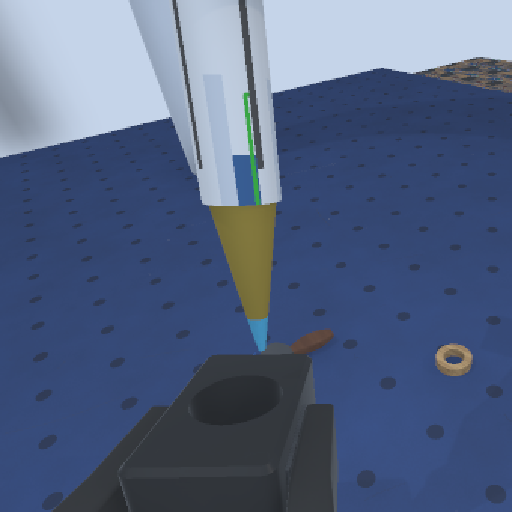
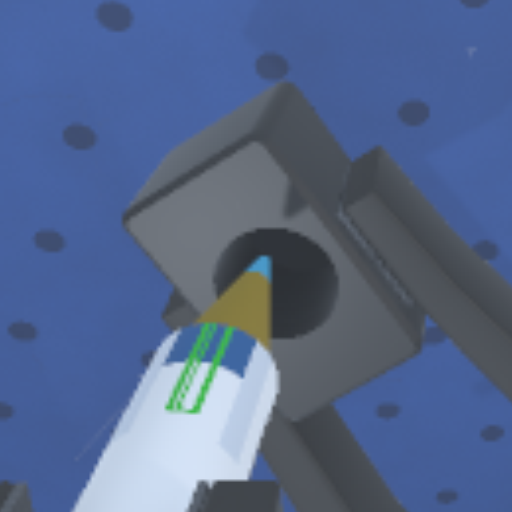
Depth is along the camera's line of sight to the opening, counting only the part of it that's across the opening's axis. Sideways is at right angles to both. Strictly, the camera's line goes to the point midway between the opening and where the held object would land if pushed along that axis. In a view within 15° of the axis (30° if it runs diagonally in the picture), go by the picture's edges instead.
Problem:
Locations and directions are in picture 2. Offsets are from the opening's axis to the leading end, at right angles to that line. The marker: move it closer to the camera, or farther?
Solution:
Farther
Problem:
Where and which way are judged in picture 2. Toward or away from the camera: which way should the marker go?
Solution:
Away from the camera
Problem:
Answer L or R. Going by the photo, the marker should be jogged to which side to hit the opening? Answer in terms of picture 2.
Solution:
R
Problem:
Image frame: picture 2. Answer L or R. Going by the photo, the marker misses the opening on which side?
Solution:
L
